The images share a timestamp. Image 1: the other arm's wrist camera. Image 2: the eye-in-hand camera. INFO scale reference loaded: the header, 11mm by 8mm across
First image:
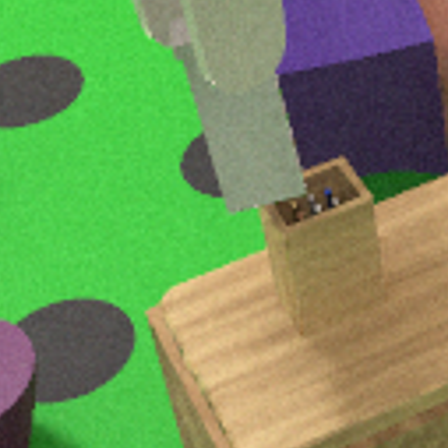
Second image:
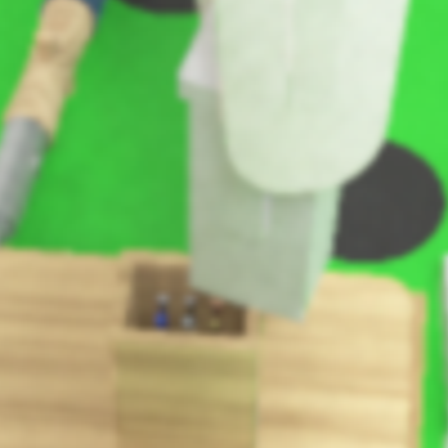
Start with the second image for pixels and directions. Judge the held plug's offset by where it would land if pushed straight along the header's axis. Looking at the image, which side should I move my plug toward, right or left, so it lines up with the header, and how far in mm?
Left, 6.4 mm

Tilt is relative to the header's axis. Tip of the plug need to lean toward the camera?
Yes

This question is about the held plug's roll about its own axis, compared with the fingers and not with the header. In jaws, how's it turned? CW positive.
+29°

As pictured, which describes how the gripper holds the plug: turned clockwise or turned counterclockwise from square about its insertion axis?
It's held turned clockwise from square.

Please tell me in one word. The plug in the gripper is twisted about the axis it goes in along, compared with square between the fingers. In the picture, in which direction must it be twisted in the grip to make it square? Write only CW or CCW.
CCW

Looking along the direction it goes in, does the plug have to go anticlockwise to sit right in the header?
Yes

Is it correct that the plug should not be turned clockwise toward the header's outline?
Yes

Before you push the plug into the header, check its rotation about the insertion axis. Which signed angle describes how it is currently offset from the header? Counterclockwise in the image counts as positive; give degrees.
-15°
